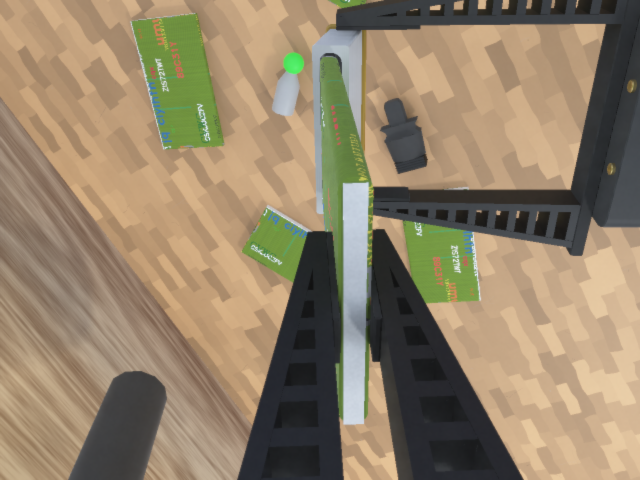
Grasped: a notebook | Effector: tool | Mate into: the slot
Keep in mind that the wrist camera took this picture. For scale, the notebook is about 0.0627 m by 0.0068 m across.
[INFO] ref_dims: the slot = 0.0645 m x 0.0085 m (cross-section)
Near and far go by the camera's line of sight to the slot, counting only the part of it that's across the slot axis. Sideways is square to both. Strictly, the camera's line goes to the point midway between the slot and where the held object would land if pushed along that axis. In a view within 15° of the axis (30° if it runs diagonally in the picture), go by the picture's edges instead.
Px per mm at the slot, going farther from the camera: 2.4
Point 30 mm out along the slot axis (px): x=314, y=166
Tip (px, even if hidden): x=330, y=138
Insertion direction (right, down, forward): [0.21, -0.50, 0.84]

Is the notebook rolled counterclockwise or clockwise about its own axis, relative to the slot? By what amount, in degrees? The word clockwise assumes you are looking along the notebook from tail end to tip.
0°
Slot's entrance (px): x=331, y=136
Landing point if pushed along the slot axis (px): x=331, y=135
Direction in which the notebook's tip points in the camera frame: [-0.03, -0.47, 0.88]

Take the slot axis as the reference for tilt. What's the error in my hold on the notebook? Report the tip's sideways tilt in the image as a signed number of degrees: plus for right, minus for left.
-11°
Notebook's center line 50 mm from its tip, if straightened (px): x=298, y=193
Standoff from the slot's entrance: 3 mm
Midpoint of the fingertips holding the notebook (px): x=346, y=251

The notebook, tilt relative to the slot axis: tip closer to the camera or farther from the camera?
Farther
